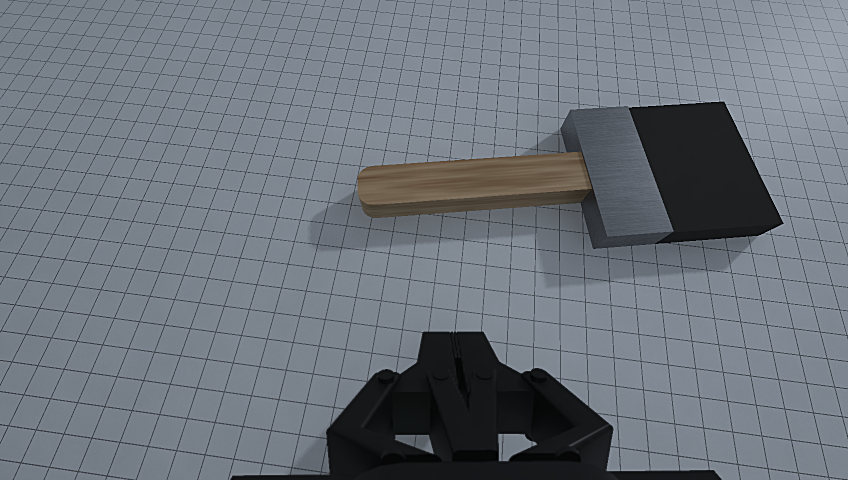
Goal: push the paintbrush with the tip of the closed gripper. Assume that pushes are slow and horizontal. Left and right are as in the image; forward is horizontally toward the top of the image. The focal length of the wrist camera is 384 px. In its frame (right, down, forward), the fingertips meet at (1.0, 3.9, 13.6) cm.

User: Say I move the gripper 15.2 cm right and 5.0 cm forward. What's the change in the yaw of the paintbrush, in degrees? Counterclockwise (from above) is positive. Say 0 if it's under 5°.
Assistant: 0
